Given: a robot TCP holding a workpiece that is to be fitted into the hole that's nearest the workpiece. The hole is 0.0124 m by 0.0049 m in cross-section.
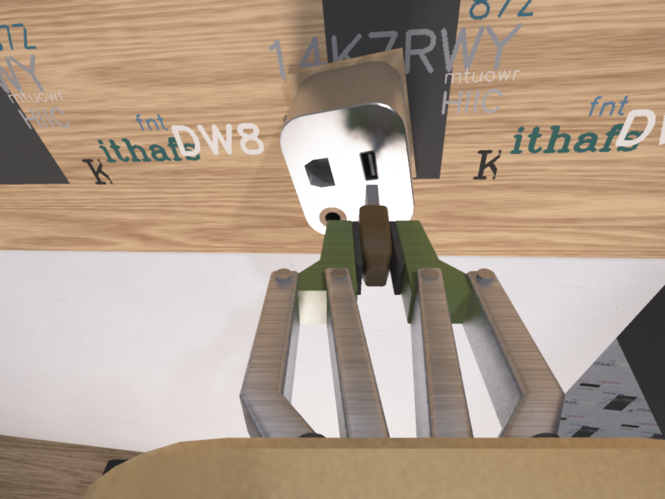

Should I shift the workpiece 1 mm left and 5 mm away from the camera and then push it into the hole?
Not yet. That move goes the wrong way. Swing the workpiece's tail end 5° left and 5° toward the camera, pivoting on its tip. Turn it 13° counterclockwise, as seen from its tail end. Move the workpiece 1 mm left and 5 mm toward the camera. Then push it straight in.
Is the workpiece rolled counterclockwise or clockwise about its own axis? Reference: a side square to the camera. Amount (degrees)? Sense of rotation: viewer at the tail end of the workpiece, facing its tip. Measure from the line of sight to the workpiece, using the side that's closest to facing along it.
clockwise, 7°
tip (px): [370, 196]
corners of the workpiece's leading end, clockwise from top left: [365, 183], [378, 183], [375, 207], [364, 207]
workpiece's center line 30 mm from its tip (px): [375, 257]
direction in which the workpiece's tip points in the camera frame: [0.02, -0.76, 0.66]
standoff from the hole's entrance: 12 mm
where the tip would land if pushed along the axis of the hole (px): [372, 178]
